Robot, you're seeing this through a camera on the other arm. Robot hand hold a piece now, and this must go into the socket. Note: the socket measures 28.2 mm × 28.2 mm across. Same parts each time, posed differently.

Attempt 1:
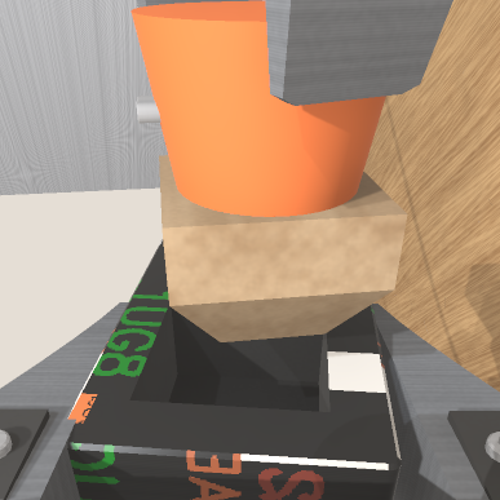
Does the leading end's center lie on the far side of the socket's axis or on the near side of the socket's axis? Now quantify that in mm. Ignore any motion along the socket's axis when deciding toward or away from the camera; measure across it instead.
near side, 0.5 mm
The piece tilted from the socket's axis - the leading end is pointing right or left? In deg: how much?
0°
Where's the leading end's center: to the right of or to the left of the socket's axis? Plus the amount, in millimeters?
right, 3.9 mm

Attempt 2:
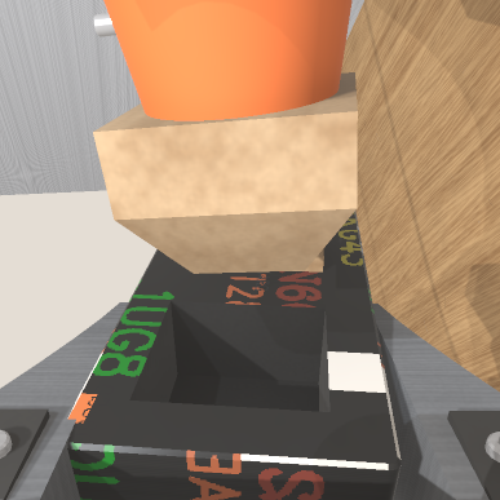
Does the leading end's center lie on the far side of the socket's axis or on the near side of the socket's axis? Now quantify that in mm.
0.0 mm
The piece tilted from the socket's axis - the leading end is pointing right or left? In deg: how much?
right, 6°
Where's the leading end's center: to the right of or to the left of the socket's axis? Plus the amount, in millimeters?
right, 2.6 mm

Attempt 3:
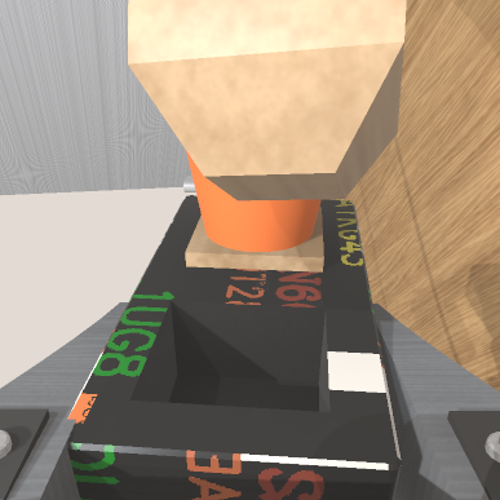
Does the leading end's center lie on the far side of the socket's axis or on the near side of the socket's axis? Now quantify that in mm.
near side, 5.0 mm
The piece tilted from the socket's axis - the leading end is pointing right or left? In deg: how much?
left, 1°
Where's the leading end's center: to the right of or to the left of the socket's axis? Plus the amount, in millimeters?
right, 5.5 mm

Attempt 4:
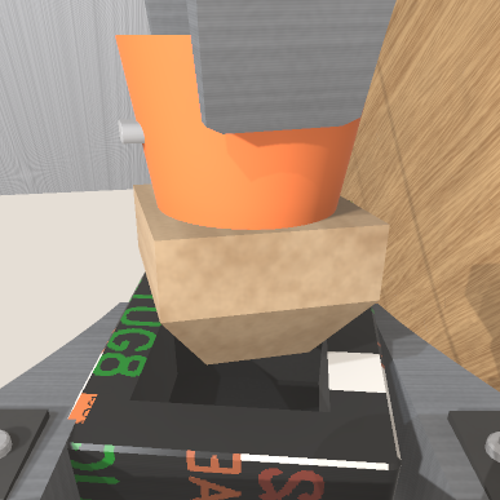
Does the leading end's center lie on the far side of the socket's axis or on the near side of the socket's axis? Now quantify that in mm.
near side, 2.9 mm
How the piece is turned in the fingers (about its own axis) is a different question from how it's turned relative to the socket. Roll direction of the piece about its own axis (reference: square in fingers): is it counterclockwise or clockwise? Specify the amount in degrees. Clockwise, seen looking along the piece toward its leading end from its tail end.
0°
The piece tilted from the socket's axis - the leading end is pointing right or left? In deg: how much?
left, 1°
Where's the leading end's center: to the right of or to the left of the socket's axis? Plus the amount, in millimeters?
right, 1.0 mm

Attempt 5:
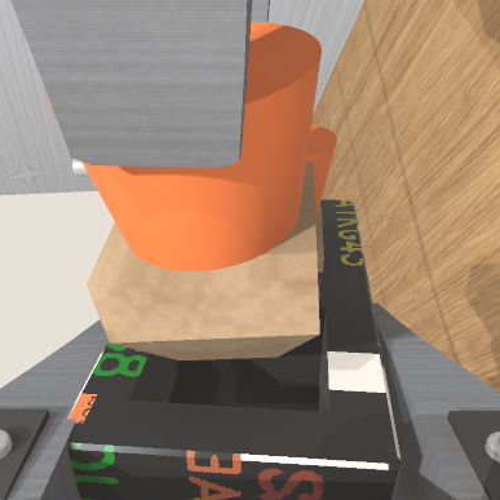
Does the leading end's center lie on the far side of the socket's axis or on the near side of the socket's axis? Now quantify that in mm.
far side, 2.1 mm
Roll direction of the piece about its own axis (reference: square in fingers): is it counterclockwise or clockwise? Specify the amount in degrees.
0°
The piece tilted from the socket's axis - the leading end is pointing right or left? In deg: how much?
right, 7°
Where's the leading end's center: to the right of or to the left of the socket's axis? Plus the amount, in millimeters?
left, 1.0 mm

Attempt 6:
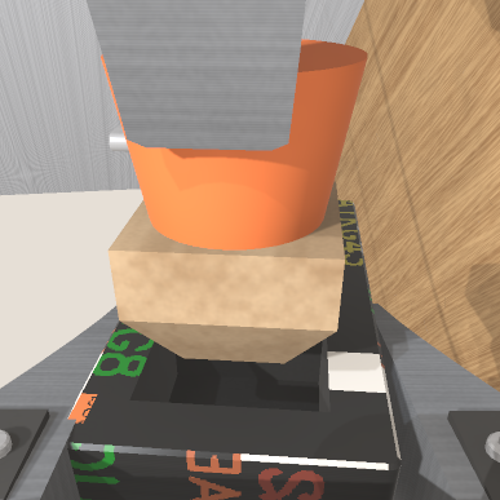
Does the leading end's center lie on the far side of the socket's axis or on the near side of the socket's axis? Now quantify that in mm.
0.0 mm
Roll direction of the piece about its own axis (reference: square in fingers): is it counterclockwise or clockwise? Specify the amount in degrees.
0°
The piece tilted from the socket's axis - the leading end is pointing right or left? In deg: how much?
0°
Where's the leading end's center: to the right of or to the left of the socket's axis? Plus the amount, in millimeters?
0.0 mm

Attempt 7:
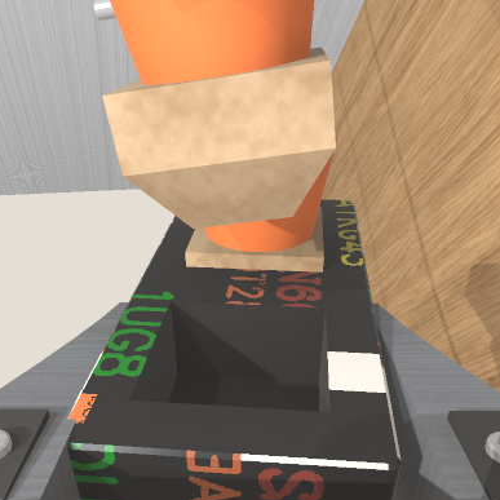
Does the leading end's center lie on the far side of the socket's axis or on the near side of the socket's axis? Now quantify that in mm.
far side, 12.1 mm
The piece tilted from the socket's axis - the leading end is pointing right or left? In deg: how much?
right, 8°
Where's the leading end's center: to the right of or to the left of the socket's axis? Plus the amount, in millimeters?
right, 1.3 mm

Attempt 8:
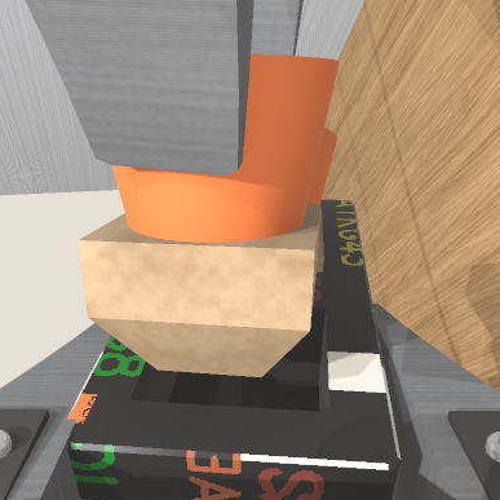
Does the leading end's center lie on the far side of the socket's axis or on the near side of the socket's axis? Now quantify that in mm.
near side, 3.7 mm
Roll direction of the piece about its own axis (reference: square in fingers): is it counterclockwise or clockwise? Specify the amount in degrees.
counterclockwise, 5°
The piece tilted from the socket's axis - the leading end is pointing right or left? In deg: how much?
left, 1°
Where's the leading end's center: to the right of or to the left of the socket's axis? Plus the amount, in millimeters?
left, 3.2 mm
